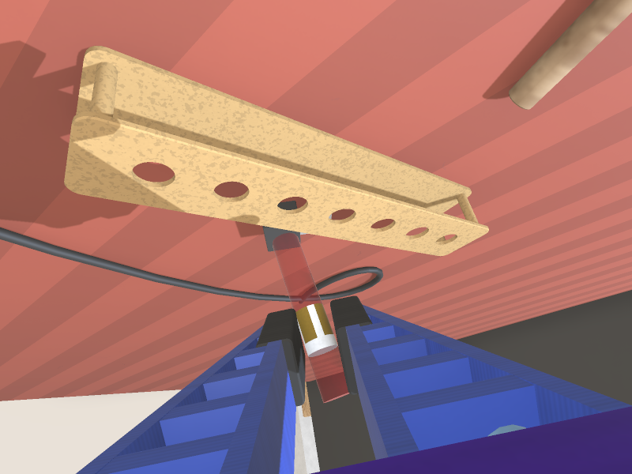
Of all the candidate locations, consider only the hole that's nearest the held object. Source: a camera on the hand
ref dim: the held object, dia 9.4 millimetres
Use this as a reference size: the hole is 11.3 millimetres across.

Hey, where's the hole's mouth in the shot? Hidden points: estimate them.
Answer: (292, 205)
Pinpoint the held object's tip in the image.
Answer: (284, 239)
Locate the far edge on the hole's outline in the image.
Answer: (293, 213)
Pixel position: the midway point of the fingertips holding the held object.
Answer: (317, 330)
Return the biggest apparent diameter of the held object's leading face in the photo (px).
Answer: 24
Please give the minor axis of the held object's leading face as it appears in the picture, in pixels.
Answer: 11
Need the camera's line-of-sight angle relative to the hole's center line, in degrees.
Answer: 57
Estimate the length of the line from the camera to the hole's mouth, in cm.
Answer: 12.8 cm
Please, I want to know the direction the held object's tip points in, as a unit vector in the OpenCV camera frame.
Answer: [-0.33, -0.83, 0.44]
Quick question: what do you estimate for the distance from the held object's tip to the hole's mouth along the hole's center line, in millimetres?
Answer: 11.6
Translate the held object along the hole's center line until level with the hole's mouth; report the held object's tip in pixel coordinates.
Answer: (280, 211)
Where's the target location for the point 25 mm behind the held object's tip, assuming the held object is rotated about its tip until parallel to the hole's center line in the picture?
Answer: (295, 307)
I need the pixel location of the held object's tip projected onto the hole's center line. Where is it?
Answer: (297, 233)
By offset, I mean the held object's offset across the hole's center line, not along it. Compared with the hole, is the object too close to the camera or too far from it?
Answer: Too far
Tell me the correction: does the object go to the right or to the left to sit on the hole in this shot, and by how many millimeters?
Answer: To the right, 4.8 millimeters
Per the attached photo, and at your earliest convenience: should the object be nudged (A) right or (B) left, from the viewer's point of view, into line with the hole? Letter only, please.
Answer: A
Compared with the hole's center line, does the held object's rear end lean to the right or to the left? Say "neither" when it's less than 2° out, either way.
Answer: Right
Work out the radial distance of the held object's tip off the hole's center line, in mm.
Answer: 5.6
